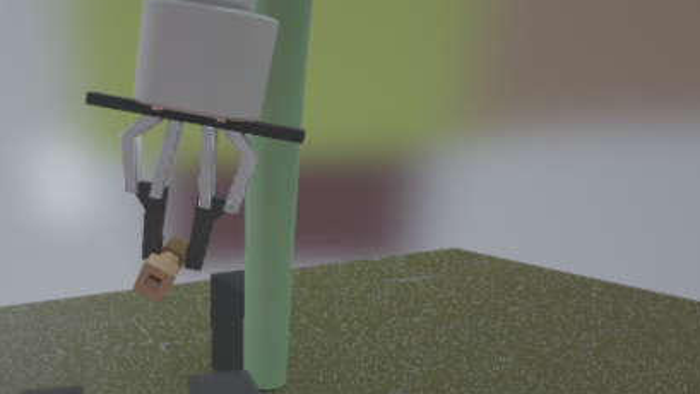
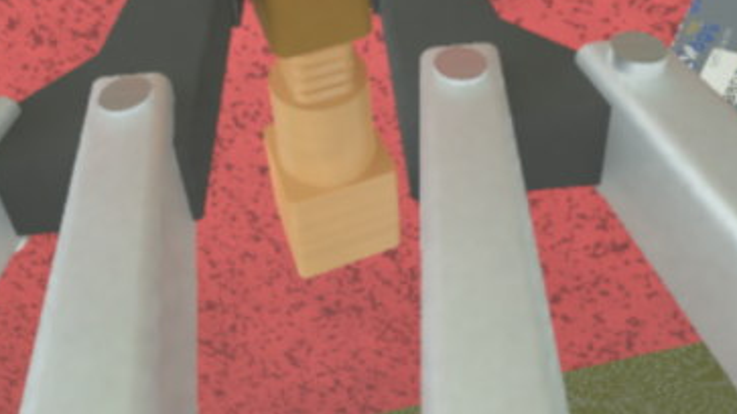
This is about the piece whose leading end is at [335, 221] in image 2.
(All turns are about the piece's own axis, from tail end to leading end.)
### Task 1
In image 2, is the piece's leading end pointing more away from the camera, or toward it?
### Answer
Away
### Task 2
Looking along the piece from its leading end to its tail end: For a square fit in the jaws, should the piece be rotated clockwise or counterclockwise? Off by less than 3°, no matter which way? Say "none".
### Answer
Counterclockwise
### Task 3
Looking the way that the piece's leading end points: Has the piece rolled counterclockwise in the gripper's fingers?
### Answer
Yes
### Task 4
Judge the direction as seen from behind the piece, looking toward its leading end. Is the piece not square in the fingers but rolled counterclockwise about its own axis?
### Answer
Yes
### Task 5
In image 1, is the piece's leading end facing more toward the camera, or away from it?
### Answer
Toward
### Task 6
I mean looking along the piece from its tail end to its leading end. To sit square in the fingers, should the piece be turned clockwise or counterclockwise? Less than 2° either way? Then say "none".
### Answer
Clockwise
